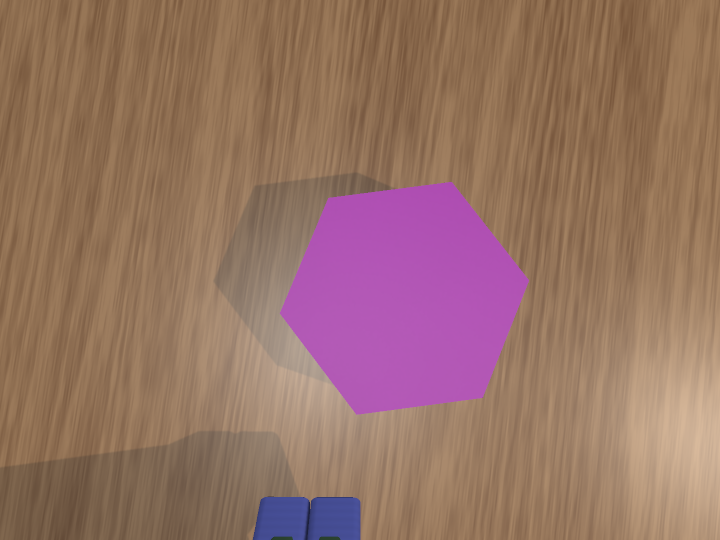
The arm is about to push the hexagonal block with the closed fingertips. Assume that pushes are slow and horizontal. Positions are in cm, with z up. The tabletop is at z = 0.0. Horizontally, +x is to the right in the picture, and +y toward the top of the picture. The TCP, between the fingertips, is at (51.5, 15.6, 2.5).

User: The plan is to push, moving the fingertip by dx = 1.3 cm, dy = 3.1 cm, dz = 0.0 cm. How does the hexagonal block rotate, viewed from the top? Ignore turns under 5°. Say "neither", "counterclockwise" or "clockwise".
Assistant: neither
